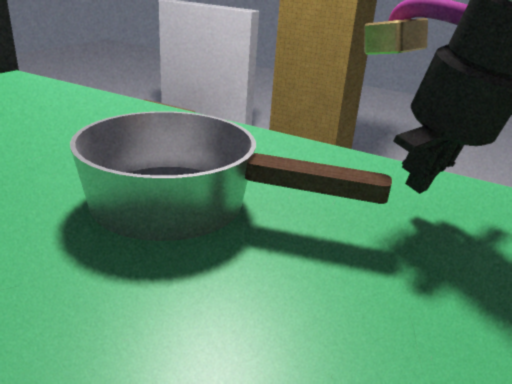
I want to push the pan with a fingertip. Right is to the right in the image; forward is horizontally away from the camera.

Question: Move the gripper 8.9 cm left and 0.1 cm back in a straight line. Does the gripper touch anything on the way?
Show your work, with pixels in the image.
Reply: Path of the gripper's tip: [416, 186] to [309, 181]
Height above the table: 2.4 cm to 2.4 cm
After 5.8 cm, a finger hits the pan at [348, 167].
Answer: Yes
